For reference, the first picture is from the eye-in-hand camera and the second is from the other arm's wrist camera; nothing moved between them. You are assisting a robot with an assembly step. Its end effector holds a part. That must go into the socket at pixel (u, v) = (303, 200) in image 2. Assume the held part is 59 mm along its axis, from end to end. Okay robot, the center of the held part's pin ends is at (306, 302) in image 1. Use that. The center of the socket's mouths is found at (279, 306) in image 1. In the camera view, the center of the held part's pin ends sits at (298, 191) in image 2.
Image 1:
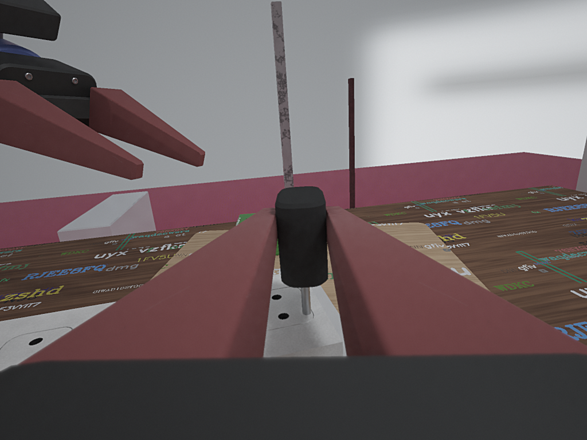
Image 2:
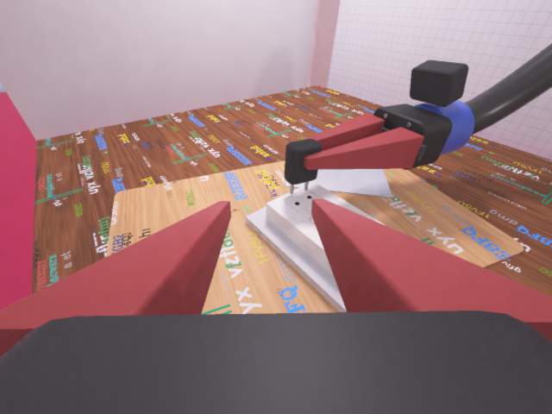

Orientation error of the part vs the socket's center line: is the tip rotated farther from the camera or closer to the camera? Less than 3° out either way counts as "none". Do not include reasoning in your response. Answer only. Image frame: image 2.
none
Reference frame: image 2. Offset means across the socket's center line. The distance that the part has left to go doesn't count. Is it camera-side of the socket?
No.
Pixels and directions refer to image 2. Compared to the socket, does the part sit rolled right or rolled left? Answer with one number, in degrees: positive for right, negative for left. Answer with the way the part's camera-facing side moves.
-14.4
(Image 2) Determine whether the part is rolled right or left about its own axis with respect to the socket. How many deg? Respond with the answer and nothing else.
14.4° left
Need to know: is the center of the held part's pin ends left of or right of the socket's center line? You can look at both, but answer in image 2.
left
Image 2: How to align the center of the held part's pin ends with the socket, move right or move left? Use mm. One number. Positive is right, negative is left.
6.6
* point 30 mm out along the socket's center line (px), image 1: (275, 254)
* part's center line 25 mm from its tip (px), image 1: (303, 259)
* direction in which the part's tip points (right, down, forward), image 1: [0.06, 0.95, 0.31]
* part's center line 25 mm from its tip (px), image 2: (300, 173)
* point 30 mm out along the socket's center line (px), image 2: (306, 177)
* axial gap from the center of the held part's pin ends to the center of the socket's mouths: 2.3 mm
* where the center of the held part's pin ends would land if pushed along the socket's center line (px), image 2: (298, 193)
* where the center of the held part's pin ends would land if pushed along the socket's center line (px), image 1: (306, 306)
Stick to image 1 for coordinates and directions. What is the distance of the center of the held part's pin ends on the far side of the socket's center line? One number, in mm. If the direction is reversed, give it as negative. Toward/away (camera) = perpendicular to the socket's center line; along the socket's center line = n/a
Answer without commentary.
-2.4
